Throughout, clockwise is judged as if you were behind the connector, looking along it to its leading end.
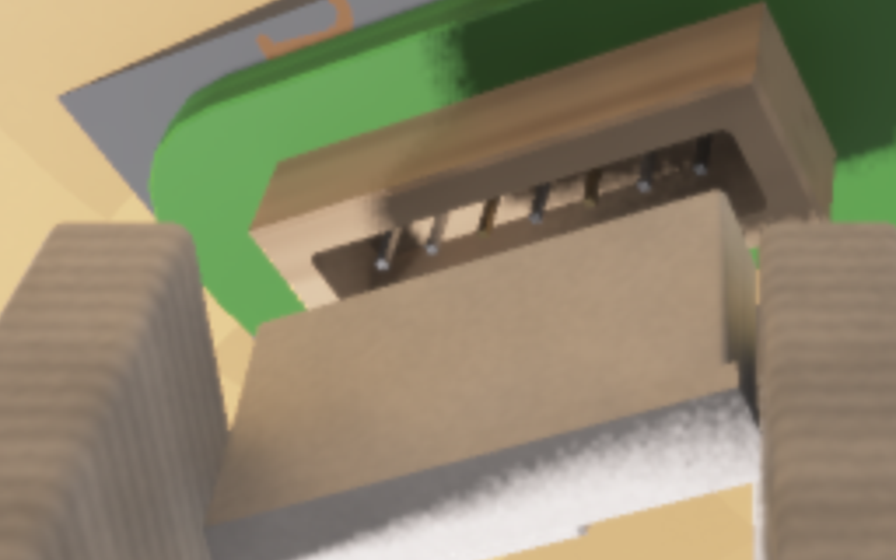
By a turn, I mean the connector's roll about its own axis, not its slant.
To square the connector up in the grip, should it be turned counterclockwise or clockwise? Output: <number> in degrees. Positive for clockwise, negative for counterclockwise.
19.9
